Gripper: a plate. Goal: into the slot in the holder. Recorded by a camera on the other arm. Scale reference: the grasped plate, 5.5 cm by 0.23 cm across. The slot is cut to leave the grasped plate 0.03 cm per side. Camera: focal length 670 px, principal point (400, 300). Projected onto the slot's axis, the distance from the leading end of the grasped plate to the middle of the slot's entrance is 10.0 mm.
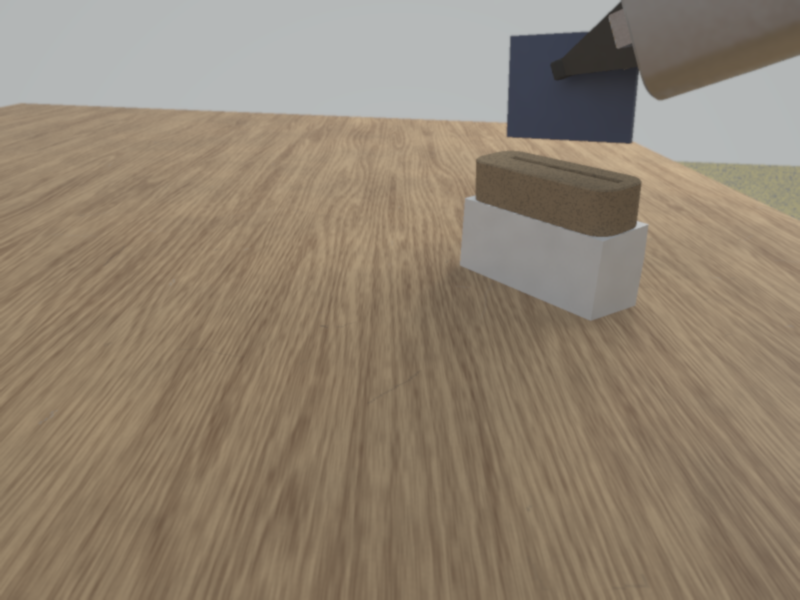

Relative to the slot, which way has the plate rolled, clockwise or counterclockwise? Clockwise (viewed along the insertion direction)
Counterclockwise
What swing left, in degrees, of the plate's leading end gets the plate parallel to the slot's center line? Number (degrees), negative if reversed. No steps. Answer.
0
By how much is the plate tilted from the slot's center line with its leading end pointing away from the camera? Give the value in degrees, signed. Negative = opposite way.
-7
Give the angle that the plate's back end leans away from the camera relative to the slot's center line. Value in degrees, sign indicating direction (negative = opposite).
7
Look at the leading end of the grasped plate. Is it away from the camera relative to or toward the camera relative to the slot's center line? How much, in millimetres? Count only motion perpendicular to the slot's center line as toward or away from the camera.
Away, 6.3 mm
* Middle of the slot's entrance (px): (562, 168)
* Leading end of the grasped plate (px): (565, 140)
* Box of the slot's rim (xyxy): [510, 156, 622, 182]
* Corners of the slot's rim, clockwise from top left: (510, 157), (514, 156), (622, 180), (617, 182)
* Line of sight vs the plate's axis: 85 deg
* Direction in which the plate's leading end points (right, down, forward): [0.01, 0.95, 0.31]
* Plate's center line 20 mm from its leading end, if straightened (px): (569, 89)
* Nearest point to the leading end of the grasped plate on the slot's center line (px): (563, 143)
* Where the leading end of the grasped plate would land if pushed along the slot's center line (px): (563, 164)
